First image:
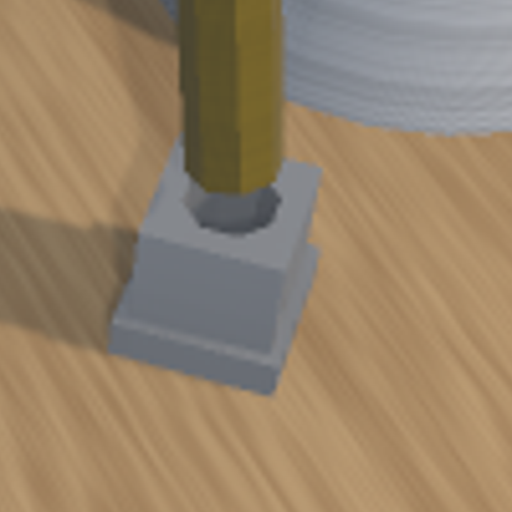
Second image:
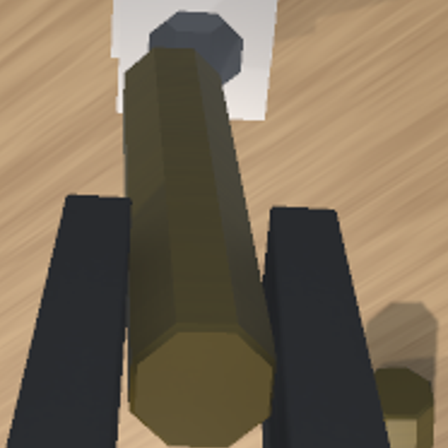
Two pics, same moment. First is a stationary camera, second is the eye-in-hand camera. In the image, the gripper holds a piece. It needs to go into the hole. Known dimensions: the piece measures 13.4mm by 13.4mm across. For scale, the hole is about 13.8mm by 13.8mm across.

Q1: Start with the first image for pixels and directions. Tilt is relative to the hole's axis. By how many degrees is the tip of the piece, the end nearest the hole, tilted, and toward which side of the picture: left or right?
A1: 8° to the right

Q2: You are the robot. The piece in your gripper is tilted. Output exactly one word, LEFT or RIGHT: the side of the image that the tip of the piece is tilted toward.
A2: RIGHT

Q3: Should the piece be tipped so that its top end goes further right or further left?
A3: right

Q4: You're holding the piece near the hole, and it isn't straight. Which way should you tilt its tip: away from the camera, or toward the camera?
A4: away

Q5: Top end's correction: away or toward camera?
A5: toward

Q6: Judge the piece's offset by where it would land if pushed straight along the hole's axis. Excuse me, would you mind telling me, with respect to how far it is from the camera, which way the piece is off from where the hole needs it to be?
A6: Too near the camera

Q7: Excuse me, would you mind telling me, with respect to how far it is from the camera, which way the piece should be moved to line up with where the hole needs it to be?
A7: Farther from the camera
